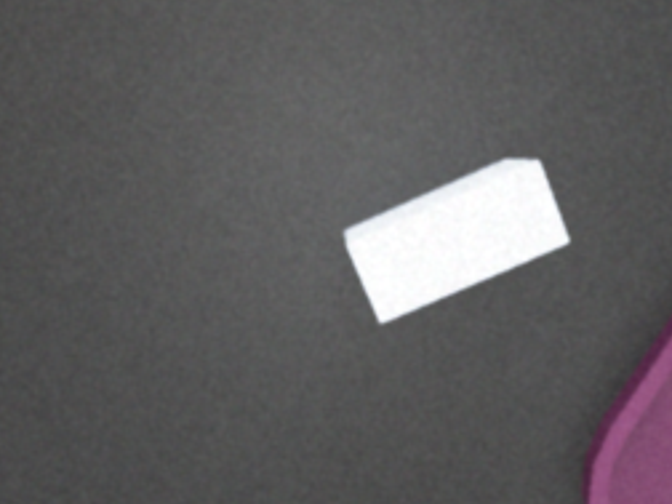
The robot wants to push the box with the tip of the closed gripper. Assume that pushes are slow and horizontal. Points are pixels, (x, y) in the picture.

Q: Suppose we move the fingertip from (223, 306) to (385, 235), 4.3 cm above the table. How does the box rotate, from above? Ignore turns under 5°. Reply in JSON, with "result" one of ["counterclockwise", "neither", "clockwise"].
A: {"result": "clockwise"}
